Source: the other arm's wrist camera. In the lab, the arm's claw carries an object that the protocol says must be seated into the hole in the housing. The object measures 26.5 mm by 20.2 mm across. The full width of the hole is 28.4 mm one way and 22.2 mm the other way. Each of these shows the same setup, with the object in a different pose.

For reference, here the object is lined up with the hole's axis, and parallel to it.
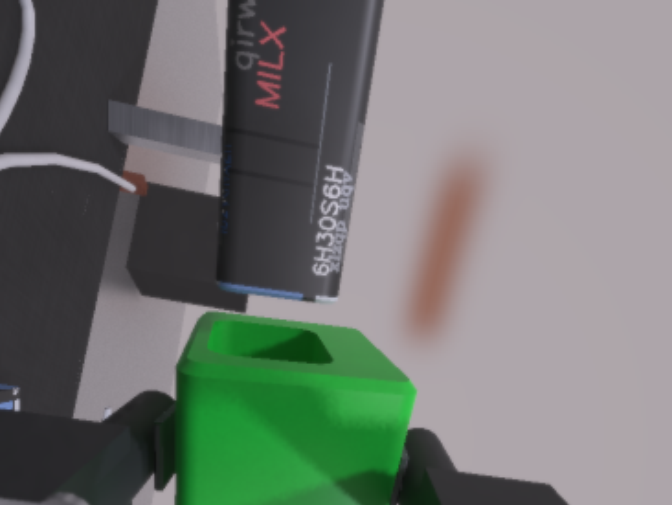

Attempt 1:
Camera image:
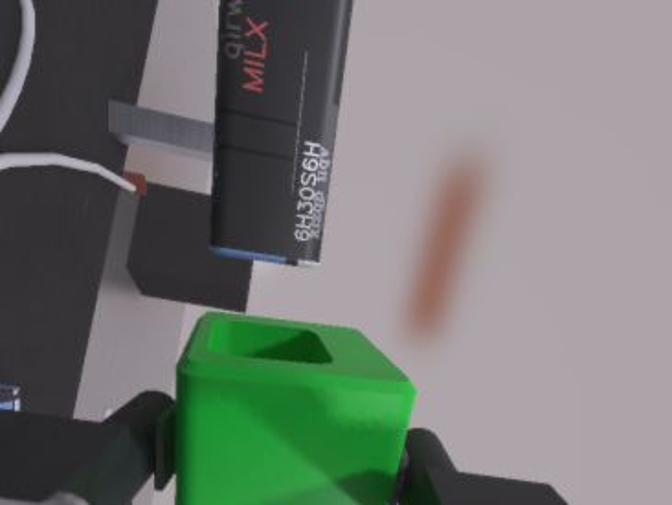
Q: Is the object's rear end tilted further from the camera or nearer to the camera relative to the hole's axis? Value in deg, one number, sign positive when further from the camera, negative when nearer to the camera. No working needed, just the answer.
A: 2.3

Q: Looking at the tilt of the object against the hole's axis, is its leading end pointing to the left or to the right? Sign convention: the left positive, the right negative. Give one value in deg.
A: 0.0

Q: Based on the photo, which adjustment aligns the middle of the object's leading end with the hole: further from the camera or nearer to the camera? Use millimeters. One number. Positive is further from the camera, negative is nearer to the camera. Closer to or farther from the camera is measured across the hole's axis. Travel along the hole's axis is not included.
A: -12
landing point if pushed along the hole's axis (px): (258, 325)
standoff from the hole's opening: 13 mm

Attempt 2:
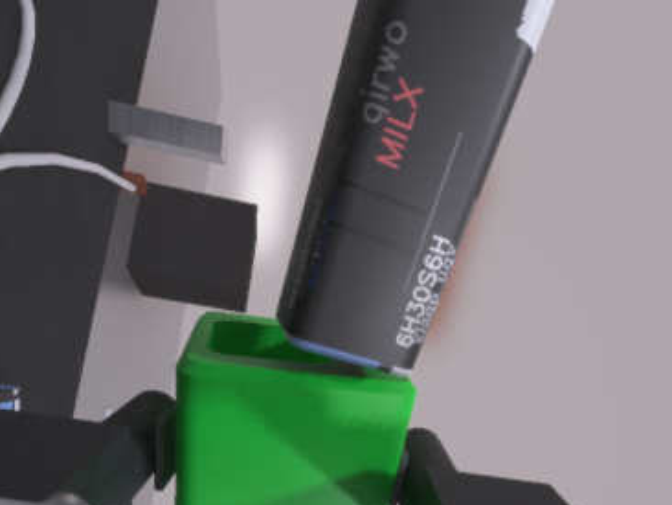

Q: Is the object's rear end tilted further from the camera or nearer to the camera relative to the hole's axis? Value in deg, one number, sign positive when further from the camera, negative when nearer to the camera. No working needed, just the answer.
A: 3.8

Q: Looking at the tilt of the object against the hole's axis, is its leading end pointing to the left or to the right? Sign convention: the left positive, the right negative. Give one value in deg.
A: 8.8

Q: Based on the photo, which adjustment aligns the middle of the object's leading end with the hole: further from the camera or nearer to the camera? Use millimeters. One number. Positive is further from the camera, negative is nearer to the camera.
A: 11
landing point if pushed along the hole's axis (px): (332, 364)
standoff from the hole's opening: 3 mm

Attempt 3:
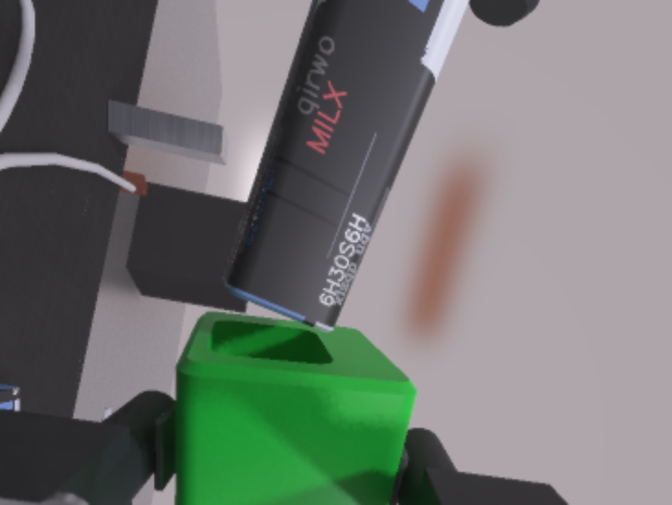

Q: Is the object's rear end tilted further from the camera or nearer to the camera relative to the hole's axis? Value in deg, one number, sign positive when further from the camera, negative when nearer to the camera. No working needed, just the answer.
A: 5.2

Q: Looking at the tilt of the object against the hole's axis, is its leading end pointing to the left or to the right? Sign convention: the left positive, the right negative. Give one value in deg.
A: 14.7

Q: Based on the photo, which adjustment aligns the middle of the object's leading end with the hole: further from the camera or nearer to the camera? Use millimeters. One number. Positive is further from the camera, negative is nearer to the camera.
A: -3
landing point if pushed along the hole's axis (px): (269, 335)
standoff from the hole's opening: 6 mm
